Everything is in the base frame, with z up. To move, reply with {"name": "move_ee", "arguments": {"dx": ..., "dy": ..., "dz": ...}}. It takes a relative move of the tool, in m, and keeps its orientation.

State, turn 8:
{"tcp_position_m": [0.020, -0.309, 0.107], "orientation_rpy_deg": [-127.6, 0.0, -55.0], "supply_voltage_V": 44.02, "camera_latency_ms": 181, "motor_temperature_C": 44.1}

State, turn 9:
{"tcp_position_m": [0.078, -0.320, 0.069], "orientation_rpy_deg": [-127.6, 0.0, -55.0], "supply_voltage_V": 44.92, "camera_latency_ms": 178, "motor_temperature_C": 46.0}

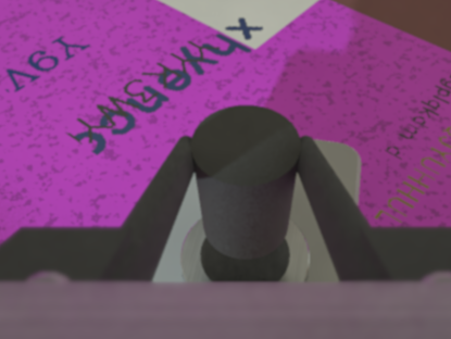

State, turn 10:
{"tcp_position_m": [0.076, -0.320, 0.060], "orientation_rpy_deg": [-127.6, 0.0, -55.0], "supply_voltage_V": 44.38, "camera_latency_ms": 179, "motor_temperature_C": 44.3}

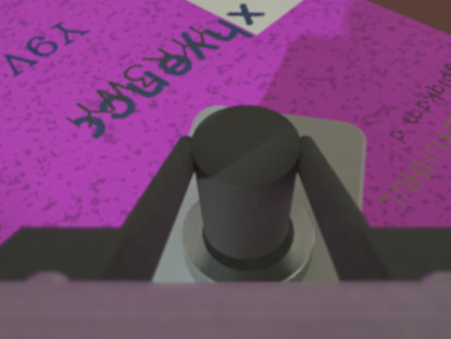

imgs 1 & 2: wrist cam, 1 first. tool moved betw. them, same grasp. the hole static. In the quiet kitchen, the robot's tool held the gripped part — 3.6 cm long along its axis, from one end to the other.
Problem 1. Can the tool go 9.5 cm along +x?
{"name": "move_ee", "arguments": {"dx": 0.095, "dy": 0.000, "dz": 0.000}}
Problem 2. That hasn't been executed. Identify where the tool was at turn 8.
[0.020, -0.309, 0.107]
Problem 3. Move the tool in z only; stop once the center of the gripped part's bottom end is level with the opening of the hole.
{"name": "move_ee", "arguments": {"dx": 0.000, "dy": 0.000, "dz": -0.002}}
